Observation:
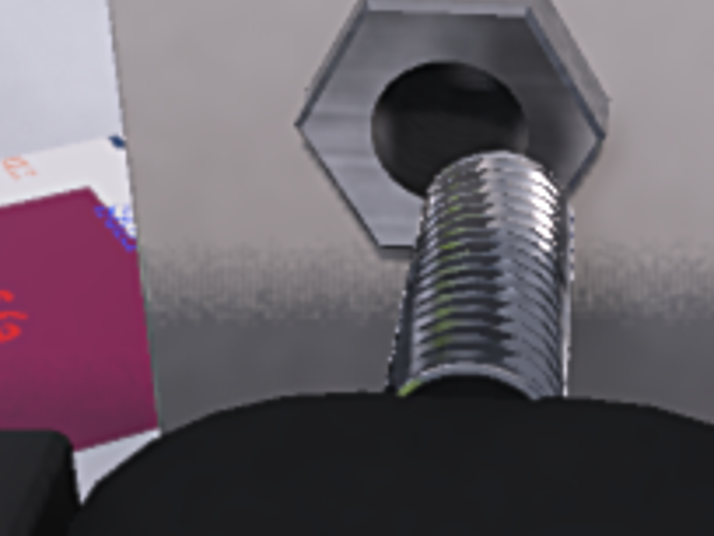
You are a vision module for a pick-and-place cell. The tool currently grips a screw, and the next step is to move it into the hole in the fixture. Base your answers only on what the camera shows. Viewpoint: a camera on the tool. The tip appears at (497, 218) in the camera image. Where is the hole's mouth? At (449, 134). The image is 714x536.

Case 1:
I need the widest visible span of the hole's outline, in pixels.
159

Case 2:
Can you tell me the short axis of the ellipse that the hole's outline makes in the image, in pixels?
142

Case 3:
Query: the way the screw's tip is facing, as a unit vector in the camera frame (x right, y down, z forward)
[0.00, -0.54, 0.84]

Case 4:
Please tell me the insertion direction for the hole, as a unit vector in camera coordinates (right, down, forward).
[0.02, -0.55, 0.83]

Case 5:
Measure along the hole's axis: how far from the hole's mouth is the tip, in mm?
4 mm

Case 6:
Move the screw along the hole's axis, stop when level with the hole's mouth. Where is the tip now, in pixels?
(503, 181)

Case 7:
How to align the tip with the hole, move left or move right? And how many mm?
3 mm left

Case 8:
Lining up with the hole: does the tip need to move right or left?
left

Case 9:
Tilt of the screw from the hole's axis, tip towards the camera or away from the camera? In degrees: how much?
1° away

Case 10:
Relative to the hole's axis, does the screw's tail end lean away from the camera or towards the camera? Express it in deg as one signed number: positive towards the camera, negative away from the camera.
1

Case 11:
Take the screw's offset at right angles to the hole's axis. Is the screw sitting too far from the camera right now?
Yes
